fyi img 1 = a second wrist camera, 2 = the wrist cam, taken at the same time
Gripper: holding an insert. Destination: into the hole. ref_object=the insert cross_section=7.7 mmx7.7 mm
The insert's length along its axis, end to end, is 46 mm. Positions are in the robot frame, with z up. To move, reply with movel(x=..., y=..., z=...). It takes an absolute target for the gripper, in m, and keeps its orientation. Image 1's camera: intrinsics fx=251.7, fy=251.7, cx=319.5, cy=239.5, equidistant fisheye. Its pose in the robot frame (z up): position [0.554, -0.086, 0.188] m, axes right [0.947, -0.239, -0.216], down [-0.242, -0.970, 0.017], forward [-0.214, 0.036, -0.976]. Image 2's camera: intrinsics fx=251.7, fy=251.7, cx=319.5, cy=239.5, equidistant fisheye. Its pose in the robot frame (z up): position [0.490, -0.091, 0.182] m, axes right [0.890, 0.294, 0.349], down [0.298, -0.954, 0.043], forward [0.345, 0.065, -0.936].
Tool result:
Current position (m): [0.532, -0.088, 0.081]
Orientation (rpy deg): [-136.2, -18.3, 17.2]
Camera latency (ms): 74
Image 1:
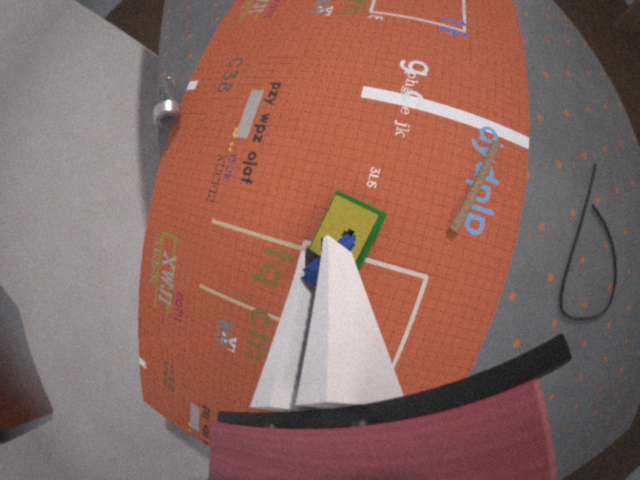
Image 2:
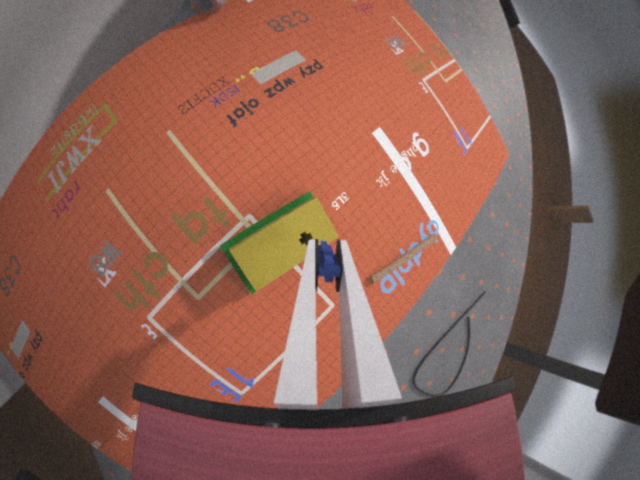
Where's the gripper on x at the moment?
0.532 m
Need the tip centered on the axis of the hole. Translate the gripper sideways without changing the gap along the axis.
movel(x=0.529, y=-0.085, z=0.081)
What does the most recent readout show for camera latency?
74 ms
